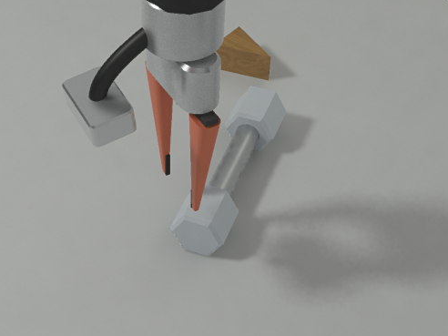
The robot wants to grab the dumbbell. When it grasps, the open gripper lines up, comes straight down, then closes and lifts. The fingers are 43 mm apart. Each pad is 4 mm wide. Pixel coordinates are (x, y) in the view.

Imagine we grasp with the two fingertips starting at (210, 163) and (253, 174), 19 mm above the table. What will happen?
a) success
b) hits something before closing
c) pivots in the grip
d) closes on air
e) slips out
a
